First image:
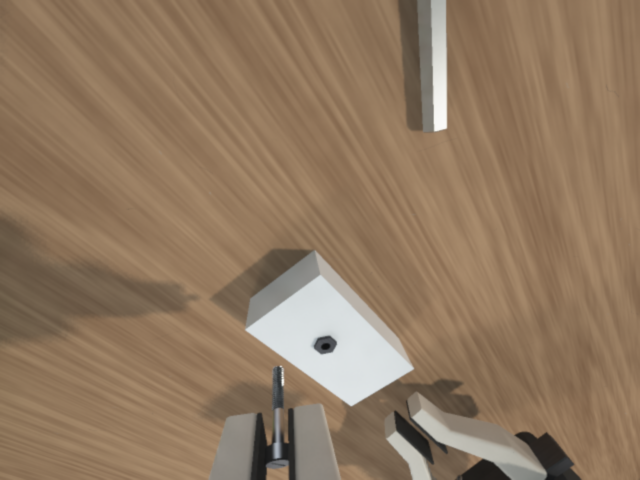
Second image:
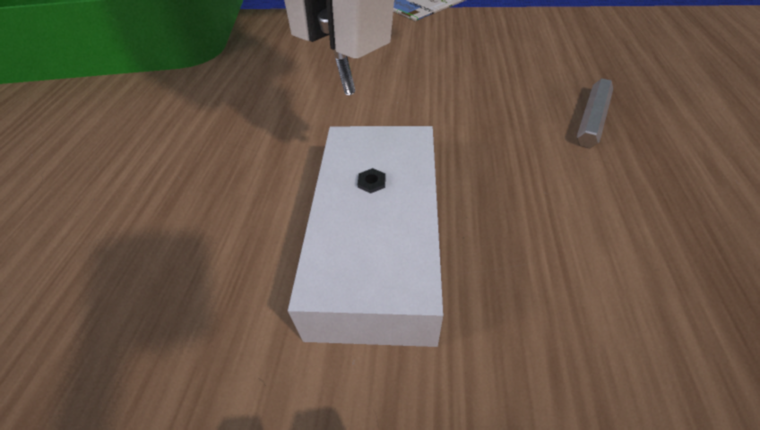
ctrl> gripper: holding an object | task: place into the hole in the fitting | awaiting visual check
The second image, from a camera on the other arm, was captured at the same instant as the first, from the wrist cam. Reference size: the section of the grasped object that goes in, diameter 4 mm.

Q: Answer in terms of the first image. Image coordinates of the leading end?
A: [277, 368]
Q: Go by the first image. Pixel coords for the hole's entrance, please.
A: [325, 346]
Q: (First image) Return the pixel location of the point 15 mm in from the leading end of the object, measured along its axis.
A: [278, 413]
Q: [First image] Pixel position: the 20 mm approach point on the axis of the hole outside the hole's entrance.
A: [333, 386]
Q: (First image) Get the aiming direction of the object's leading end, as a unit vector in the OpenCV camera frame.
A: [-0.13, -0.58, 0.81]
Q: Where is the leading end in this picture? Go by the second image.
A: [350, 91]
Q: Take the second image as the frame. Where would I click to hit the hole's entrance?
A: [371, 178]
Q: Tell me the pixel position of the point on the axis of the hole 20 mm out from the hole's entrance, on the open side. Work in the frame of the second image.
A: [367, 132]
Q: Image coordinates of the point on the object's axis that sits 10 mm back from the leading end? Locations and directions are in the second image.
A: [343, 67]
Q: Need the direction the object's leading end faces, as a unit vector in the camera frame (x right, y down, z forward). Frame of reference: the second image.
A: [0.14, 0.55, 0.82]
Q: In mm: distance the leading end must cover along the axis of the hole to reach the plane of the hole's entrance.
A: 20 mm
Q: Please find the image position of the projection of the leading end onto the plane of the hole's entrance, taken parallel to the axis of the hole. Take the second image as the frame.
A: [355, 136]
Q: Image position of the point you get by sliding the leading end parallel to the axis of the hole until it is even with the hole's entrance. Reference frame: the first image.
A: [278, 329]
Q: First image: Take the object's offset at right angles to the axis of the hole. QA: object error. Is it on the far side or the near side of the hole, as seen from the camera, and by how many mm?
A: Near side, 14 mm
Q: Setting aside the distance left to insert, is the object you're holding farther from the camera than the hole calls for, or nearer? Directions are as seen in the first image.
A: Nearer
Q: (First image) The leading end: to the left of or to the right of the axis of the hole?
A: left
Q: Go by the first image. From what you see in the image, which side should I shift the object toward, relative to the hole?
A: The right
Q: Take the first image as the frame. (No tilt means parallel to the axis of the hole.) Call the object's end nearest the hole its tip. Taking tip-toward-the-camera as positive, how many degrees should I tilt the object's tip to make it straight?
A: -9 degrees
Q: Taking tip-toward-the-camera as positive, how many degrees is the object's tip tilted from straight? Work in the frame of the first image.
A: 9 degrees
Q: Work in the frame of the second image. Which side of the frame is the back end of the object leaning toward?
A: Left
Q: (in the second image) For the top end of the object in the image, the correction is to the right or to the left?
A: right
